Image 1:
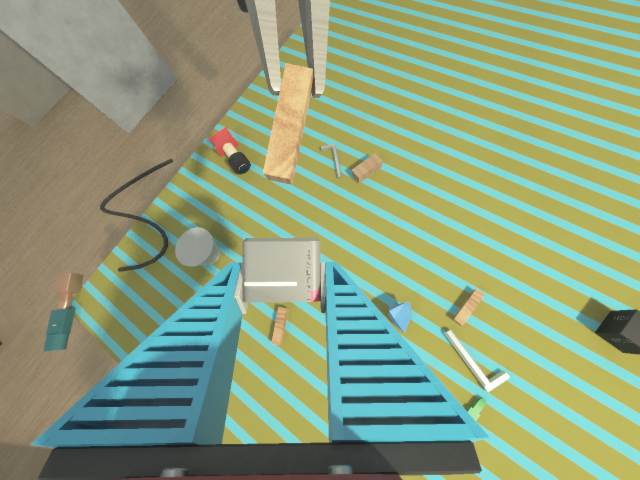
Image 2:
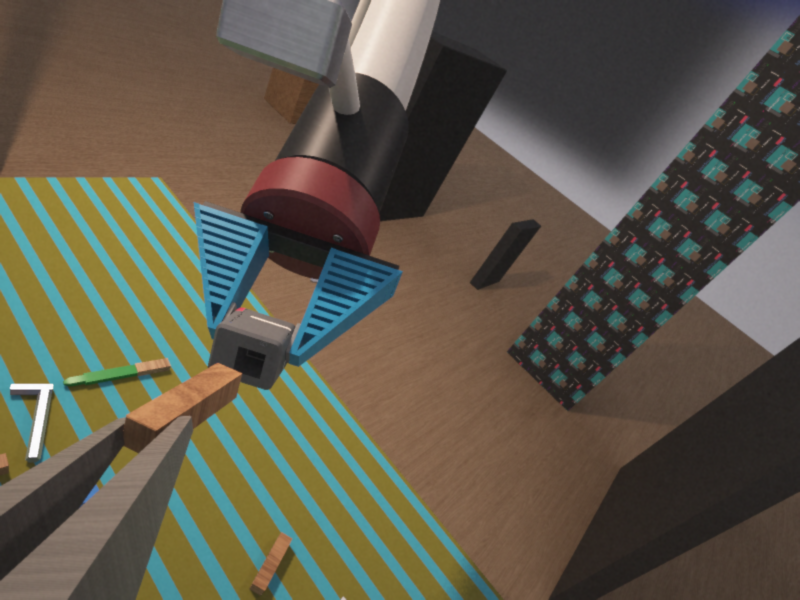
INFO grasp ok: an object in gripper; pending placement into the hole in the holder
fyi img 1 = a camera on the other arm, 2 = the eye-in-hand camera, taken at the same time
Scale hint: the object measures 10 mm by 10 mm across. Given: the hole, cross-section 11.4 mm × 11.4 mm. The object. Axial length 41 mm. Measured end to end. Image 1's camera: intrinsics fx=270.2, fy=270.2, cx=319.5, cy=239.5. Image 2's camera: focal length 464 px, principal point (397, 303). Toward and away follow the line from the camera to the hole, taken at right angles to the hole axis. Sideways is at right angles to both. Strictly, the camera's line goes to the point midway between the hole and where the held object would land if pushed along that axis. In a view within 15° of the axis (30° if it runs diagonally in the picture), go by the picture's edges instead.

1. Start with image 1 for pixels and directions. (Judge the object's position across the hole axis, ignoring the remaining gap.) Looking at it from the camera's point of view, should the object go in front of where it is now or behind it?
behind

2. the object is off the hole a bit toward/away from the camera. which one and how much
toward, 3.5 mm

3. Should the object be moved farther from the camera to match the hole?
Yes

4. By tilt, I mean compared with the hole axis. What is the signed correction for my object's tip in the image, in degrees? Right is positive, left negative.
12°

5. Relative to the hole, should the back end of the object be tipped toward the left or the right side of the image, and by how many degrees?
Toward the left side, 12 degrees
